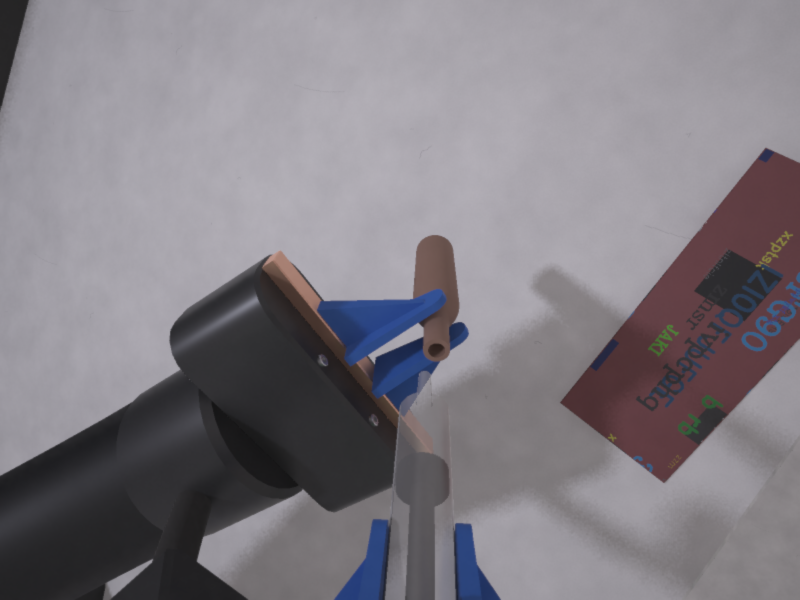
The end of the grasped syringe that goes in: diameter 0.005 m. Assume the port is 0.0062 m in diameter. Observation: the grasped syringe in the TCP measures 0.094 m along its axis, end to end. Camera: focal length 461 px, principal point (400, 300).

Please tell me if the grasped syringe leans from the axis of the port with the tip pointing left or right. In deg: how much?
Right, 0.1°
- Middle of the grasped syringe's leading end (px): (424, 375)
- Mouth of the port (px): (436, 350)
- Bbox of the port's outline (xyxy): [428, 343, 445, 357]
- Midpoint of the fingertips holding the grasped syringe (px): (421, 527)
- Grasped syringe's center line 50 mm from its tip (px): (422, 506)
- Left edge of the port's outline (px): (428, 350)
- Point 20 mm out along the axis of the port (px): (437, 385)
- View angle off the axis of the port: 34.5°
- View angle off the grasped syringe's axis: 38.0°
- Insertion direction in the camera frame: [0.06, -0.47, 0.88]
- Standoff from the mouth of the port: 15 mm
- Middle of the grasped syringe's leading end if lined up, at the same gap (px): (437, 375)
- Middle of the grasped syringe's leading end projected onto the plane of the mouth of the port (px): (425, 350)
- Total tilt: 0.5°
